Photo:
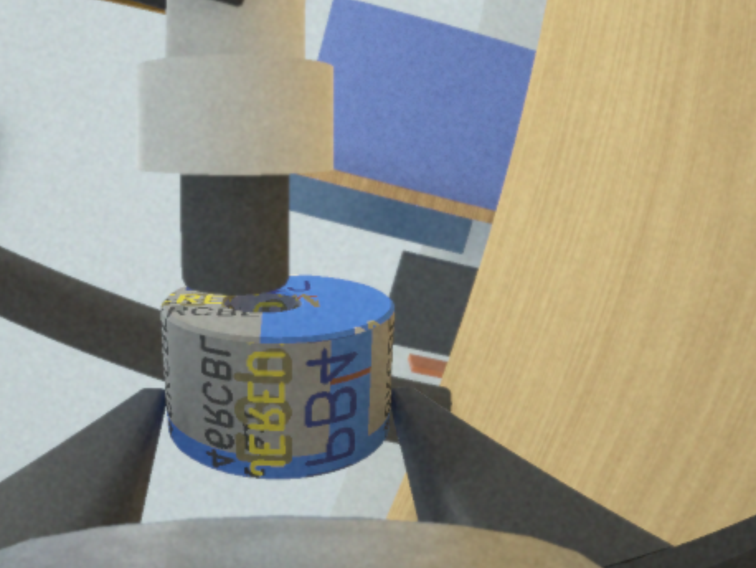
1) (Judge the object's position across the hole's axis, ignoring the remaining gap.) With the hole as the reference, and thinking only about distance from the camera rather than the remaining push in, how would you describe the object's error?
Closer to the camera than the target
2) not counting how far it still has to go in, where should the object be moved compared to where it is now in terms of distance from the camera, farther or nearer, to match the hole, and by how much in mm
farther, 30.5 mm
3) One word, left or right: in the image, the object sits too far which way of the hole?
left
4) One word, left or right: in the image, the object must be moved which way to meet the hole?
right
